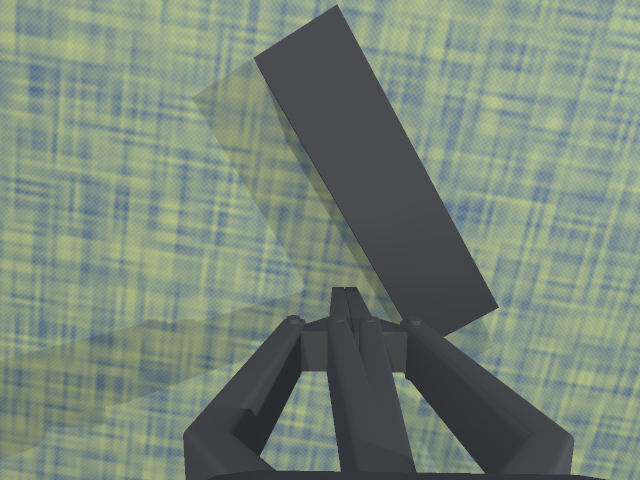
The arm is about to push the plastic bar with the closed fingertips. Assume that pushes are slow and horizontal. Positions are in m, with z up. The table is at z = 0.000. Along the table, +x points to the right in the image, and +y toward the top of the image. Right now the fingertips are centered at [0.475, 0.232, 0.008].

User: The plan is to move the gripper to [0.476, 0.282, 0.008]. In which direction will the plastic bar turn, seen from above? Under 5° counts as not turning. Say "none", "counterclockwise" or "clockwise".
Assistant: none

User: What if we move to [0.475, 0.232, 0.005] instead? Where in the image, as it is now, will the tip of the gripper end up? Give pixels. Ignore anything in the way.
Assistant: [344, 298]
